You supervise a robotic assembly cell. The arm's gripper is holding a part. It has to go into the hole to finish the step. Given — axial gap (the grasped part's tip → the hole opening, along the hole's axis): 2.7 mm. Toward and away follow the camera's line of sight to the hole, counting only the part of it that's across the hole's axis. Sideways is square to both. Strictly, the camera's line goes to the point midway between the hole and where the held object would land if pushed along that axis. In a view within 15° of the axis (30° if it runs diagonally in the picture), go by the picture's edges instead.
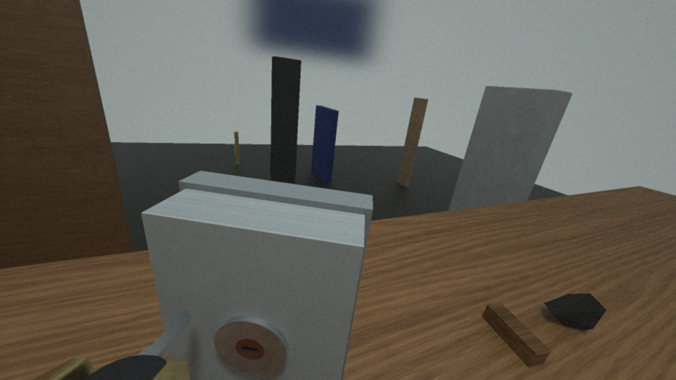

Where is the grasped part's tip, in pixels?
[187, 312]
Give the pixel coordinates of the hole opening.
[250, 349]
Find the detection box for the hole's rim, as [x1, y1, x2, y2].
[241, 345, 258, 353]
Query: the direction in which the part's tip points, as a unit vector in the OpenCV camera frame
[0.02, -0.24, 0.97]
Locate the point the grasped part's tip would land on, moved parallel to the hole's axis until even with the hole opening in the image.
[191, 307]
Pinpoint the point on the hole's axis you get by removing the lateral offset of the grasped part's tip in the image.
[247, 355]
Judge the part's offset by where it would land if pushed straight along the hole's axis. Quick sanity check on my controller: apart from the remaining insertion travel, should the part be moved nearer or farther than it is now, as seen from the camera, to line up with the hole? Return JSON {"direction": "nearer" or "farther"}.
{"direction": "farther"}
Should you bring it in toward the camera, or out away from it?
Out away from it
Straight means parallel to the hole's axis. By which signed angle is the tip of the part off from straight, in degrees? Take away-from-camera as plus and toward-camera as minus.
+9°
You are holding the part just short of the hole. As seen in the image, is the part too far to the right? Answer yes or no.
No
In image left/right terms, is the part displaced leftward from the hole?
Yes
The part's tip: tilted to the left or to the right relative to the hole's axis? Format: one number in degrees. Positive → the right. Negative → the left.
0
